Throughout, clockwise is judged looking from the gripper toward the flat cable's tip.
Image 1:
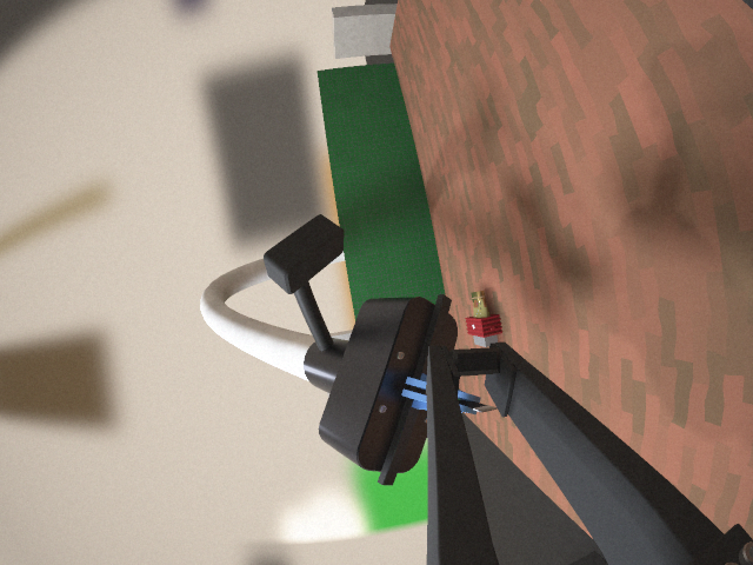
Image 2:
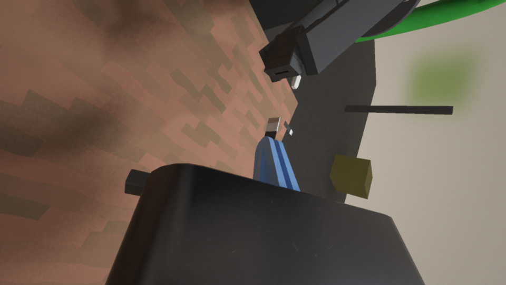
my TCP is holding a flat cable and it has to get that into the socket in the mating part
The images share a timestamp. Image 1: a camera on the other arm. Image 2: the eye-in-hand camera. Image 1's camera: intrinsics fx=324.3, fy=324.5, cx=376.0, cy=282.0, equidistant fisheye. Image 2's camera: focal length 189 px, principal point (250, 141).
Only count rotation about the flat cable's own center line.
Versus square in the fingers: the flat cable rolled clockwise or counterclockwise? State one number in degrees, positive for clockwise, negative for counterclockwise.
24

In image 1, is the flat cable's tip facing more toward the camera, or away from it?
toward
